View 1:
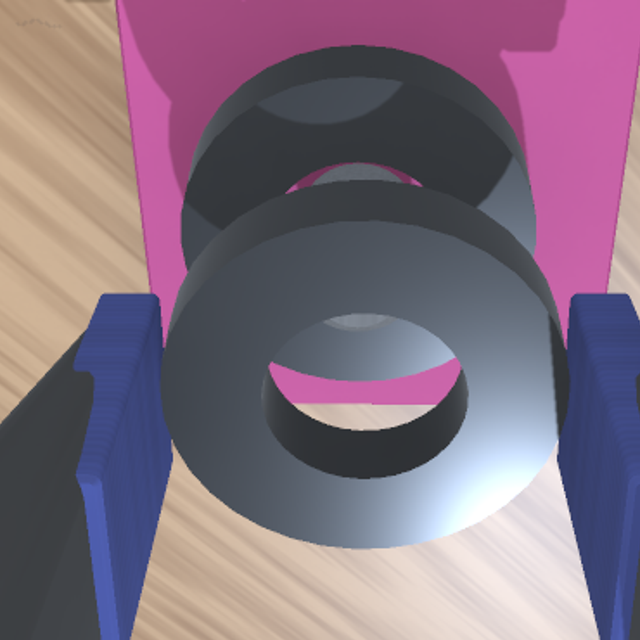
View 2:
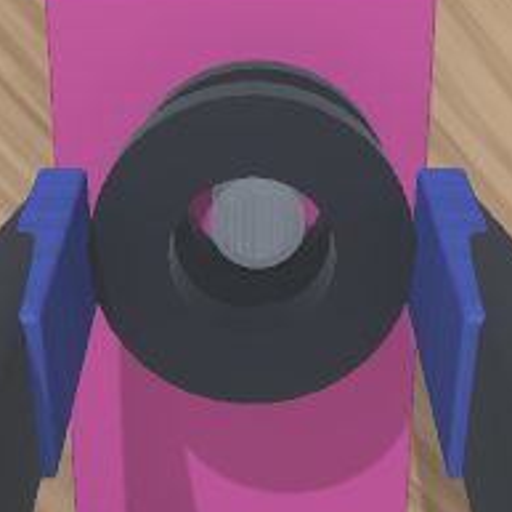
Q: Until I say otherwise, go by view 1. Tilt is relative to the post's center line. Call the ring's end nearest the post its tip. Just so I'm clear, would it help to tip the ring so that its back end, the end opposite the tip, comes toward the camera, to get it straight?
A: No
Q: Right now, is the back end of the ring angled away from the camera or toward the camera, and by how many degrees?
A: Toward the camera, 2 degrees
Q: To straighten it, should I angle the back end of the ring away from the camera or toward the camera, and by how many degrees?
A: Away from the camera, 2 degrees
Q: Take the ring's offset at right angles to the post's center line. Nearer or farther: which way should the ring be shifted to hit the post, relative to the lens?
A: Nearer
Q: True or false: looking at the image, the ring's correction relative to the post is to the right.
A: False
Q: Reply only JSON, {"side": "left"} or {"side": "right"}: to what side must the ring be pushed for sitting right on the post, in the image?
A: {"side": "left"}
